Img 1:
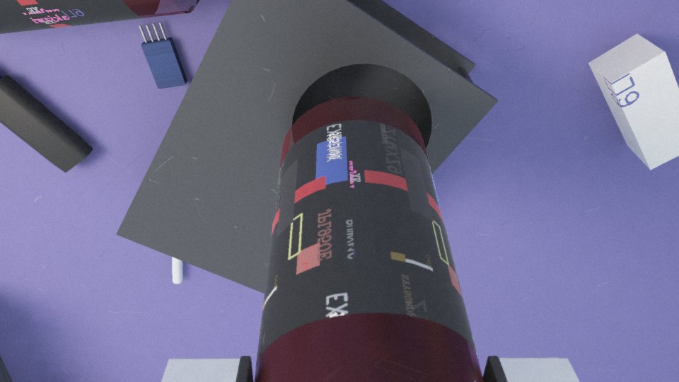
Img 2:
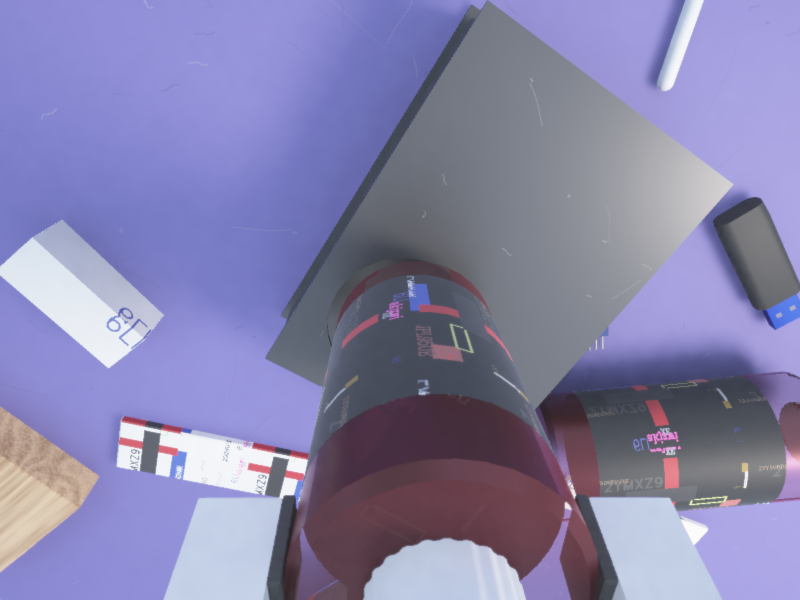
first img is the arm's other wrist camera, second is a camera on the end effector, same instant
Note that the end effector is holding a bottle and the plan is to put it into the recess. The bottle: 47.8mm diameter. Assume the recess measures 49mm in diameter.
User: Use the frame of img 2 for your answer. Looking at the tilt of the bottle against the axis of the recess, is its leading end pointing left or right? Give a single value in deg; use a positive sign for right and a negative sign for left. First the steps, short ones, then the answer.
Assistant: Leading end at (414, 333)
50 mm back along its center line: (423, 422)
If it were straight, that would be at (423, 438)
The difference has a component of 1.4 px right
At about 4.38 px/mm, that's 1.4 / 4.38 = 0.3 mm
Its back end leans asin(0.3 / 50) = 0° that way
Answer: 0

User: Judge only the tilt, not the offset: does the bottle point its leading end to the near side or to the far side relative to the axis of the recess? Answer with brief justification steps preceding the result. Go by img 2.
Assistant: If it were straight, the bottle would be seen about 29° from end-on
It's seen about 24° from end-on
Its back end leans 29 - 24 = 5° to the near side, so its leading end points to the far side
Answer: Far side

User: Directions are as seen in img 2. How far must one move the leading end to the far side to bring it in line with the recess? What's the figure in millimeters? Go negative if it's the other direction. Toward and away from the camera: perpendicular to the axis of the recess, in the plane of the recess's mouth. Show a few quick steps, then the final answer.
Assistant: Img 2: leading end at (414, 333), recess at (402, 328)
Img 1: leading end at (352, 155), recess at (361, 130)
Let g be the gap along the axis, d the offset away from img 2's camera, and s the offset to the right in img 2
s ≈ 3.7 mm
In img 2 it looks 1.9 mm out along the axis: 0.47 g + 0.88 d - 0.02 s = 1.9
In img 1 it looks 8.0 mm out along the axis: 0.49 g - 0.87 d - 0.05 s = 8.0
Solving: g = 10.6 mm, d = -3.4 mm
Answer: 3.4

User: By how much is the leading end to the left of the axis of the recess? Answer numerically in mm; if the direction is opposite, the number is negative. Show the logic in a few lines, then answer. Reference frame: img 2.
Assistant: Leading end at (414, 333), recess at (402, 328)
Gap along the axis ≈ 10.6 mm
Pushed straight in, it lands at (412, 318)
Its miss has a component of 11.4 px right
Scale that way ≈ 3.07 px/mm
Offset = 11.4 / 3.07 = 3.7 mm
Answer: -3.7
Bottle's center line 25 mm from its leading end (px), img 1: (356, 206)
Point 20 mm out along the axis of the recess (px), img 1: (365, 161)
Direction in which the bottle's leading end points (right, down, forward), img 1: [-0.02, -0.66, 0.75]
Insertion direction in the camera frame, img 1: [-0.02, -0.59, 0.80]
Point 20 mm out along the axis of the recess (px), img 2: (403, 360)
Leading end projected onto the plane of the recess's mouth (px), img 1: (351, 139)

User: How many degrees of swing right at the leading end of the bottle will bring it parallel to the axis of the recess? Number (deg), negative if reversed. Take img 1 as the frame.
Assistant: -1
